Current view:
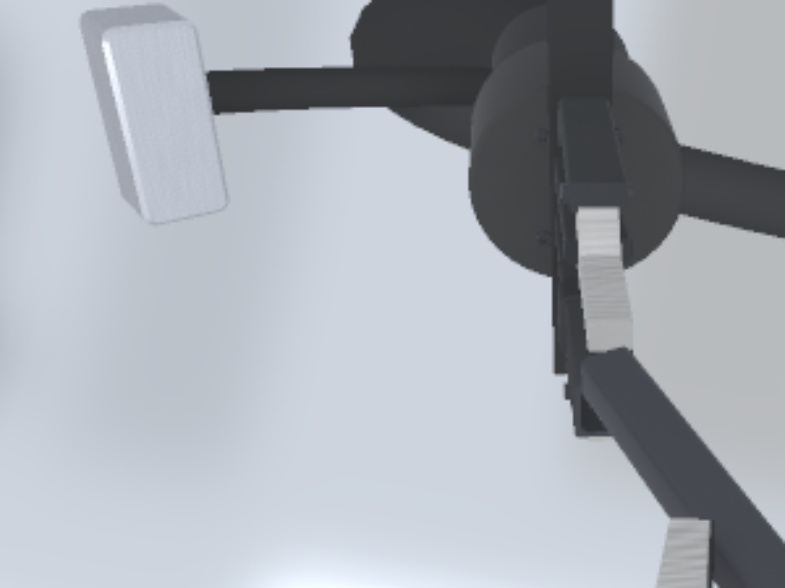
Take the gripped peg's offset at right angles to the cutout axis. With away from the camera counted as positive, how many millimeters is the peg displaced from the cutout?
-11 mm
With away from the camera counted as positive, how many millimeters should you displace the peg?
11 mm
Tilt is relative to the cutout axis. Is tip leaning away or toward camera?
toward
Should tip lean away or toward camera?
away
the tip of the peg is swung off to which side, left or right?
left
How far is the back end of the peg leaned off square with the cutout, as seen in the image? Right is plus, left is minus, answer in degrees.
18°
